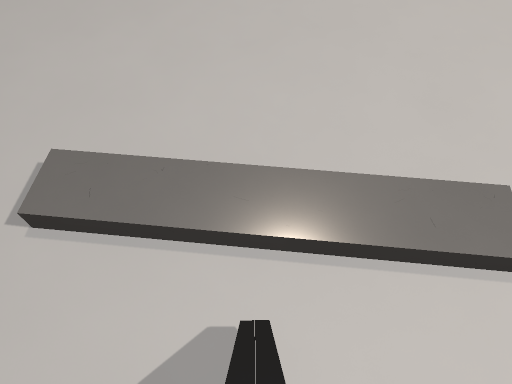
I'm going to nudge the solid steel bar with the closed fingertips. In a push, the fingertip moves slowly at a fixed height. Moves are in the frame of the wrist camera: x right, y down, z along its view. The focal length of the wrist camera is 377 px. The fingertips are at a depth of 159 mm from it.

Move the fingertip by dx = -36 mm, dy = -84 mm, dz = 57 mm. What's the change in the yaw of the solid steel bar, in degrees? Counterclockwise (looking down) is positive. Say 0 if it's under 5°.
-24

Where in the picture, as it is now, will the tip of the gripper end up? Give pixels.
[192, 147]

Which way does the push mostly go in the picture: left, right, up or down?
up

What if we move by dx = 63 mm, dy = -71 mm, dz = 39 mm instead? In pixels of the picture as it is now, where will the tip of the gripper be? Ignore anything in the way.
[375, 168]

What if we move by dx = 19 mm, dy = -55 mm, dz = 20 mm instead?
[294, 200]
